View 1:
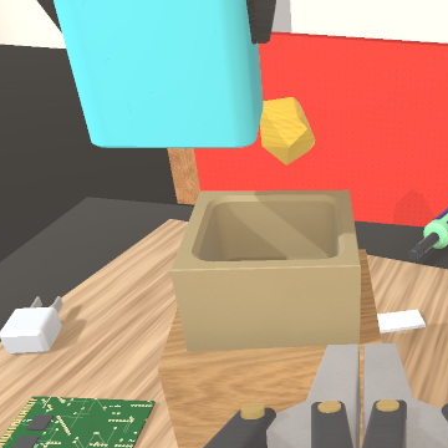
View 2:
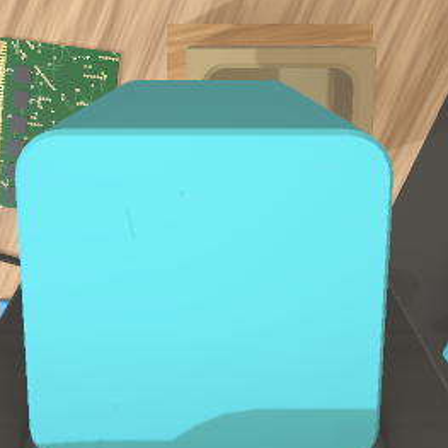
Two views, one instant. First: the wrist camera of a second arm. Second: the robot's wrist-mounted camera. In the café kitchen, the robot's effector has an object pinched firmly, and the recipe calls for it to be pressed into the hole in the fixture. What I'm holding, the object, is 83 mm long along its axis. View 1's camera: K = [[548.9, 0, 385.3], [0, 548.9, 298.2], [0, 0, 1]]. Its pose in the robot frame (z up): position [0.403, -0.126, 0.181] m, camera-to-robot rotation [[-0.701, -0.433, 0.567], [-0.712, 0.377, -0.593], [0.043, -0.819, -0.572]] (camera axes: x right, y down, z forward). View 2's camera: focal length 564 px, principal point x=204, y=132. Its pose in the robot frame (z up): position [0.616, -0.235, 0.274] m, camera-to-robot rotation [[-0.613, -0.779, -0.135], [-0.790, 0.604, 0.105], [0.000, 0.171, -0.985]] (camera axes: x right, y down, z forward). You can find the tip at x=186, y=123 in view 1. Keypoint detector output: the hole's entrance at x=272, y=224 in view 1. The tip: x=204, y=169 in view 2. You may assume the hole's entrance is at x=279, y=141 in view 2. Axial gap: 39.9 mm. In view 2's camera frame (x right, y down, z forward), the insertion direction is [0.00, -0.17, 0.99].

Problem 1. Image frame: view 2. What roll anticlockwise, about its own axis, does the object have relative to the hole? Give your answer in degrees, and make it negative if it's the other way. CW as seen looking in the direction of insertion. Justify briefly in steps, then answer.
Across its tip, its midline runs from x=117, y=169 to x=291, y=169
Matched to the hole, that would run from x=117, y=169 to x=291, y=169
So it's rolled about 0°
Answer: 0
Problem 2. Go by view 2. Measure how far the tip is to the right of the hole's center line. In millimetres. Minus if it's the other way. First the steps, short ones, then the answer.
Tip at x=204, y=169, hole at x=279, y=141
Gap along the axis ≈ 39.9 mm
Pushed straight in, it lands at x=204, y=142
Its miss has a component of 75.1 px to the left
Scale that way ≈ 2.84 px/mm
Offset = 75.1 / 2.84 = 26.4 mm
Answer: -26.4
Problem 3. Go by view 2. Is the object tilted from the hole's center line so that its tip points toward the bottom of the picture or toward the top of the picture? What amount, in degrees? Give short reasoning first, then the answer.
Tip at x=204, y=169
50 mm back along its center line: x=204, y=229
If it were straight, that would be at x=204, y=229
The difference has a component of 0.0 px toward the bottom of the picture
At about 4.9 px/mm, that's 0.0 / 4.9 = 0.0 mm
Its back end leans asin(0.0 / 50) = 0° that way
Answer: 0°
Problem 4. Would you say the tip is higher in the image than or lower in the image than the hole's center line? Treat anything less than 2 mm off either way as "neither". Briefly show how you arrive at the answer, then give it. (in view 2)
Tip at x=204, y=169, hole at x=279, y=141
Gap along the axis ≈ 39.9 mm
Pushed straight in, it lands at x=204, y=142
Its miss has a component of 1.0 px toward the bottom of the picture
Scale that way ≈ 2.79 px/mm
Offset = 1.0 / 2.79 = 0.4 mm
Answer: neither
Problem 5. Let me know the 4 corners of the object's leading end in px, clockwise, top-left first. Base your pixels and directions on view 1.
x=130, y=102, x=262, y=104, x=252, y=148, x=89, y=147
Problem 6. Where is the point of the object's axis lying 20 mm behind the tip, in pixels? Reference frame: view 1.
x=176, y=62
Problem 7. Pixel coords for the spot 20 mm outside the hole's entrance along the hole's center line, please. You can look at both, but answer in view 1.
x=268, y=176
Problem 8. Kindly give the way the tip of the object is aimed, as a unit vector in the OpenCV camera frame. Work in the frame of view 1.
[-0.04, 0.82, 0.57]
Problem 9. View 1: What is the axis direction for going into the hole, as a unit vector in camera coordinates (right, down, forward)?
[-0.04, 0.82, 0.57]
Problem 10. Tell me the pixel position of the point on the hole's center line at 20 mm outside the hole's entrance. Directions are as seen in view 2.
x=287, y=153
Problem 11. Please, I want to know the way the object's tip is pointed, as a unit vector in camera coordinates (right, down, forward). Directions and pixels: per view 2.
[0.00, -0.17, 0.99]
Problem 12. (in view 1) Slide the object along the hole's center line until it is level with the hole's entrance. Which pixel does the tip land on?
x=203, y=225
